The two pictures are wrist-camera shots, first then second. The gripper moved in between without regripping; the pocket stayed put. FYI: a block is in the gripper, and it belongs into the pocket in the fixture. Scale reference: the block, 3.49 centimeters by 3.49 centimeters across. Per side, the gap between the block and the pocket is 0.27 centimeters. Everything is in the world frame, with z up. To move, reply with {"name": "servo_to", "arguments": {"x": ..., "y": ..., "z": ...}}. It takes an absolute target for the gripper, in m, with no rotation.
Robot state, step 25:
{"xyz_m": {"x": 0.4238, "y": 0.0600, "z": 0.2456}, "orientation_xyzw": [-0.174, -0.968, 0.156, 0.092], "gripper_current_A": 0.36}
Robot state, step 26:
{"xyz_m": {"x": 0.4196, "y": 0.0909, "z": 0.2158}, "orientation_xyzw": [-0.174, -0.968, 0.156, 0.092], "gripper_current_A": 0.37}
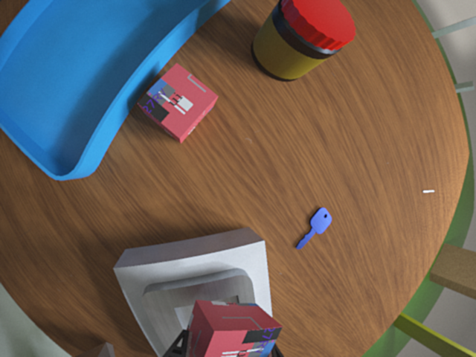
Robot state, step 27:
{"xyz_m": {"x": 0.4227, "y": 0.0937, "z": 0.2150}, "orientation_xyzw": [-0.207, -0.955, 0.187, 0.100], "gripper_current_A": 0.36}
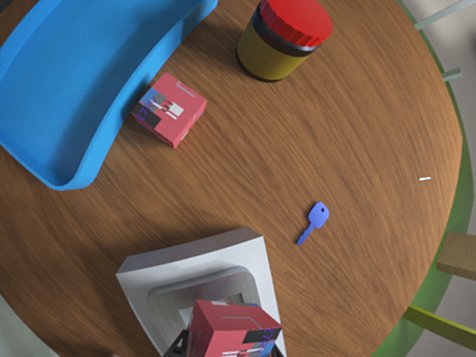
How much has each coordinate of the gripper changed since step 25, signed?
{"x": -0.0011, "y": 0.0337, "z": -0.0306}
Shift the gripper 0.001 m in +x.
{"name": "servo_to", "arguments": {"x": 0.4237, "y": 0.0937, "z": 0.2150}}
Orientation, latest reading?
[-0.207, -0.955, 0.187, 0.100]
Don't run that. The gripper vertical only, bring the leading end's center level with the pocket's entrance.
{"name": "servo_to", "arguments": {"x": 0.4227, "y": 0.0937, "z": 0.1948}}
